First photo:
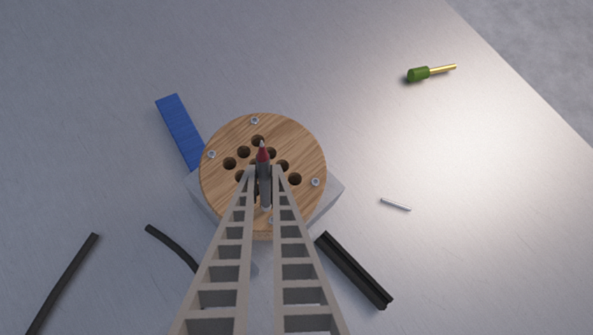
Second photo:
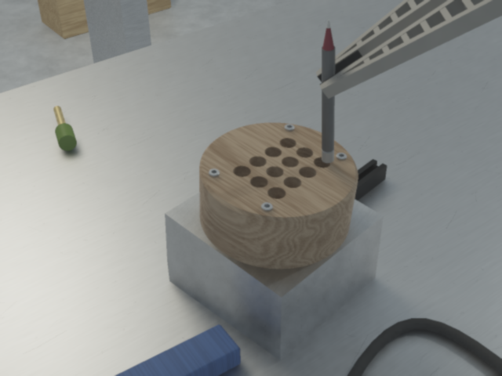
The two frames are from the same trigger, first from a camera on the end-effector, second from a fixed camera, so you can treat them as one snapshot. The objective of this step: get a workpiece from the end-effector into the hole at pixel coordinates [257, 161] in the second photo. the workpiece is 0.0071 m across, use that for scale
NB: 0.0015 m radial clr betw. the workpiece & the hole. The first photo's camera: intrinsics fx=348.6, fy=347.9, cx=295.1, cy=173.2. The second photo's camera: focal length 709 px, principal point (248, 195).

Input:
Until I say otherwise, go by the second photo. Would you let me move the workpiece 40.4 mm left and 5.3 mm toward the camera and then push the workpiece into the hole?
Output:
Not yet. Tilt the workpiece's rear end 6 deg right, pivoting on its leading end. Then make that move, and slide it straight in.
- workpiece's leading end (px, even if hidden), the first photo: (266, 207)
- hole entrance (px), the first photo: (269, 153)
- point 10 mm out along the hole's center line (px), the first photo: (269, 147)
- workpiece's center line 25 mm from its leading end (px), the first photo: (265, 193)
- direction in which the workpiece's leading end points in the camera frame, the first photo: [-0.05, 0.42, 0.90]
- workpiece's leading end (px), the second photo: (327, 160)
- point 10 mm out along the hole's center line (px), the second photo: (258, 147)
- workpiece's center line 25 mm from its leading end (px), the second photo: (328, 125)
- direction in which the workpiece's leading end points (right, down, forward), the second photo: [0.07, 0.75, 0.65]
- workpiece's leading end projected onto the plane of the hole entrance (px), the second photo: (327, 162)
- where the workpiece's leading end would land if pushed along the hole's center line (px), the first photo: (266, 207)

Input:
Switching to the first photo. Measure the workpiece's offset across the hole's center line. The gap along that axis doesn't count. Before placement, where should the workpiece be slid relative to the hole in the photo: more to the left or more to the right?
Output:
It should be slid more to the right.

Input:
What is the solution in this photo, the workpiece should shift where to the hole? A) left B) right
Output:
B
